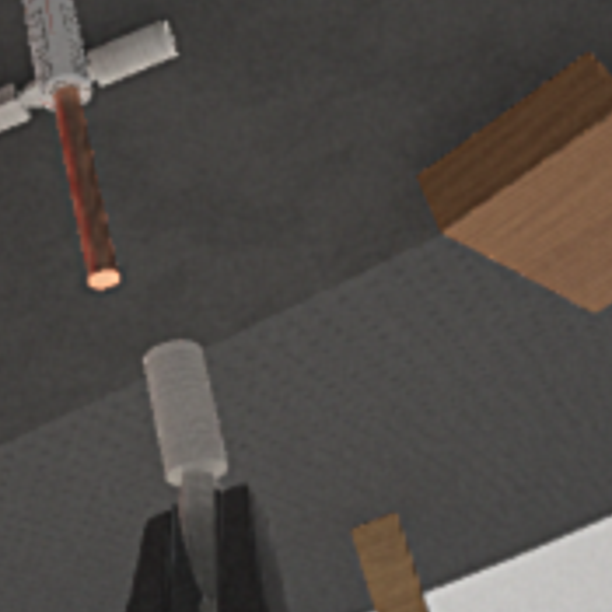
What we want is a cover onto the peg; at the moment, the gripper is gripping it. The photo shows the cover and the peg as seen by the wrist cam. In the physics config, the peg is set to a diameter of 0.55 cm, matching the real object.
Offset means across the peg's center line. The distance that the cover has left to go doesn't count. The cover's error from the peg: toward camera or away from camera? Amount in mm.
Away from camera, 3.8 mm.
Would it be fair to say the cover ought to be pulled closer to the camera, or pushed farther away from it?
pulled
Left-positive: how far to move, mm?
8.7 mm
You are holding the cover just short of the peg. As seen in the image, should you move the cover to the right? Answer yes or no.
No
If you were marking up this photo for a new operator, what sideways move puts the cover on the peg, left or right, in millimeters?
Left, 8.7 mm
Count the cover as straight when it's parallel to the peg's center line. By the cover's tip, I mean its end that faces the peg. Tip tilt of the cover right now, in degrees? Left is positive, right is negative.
-2.0°
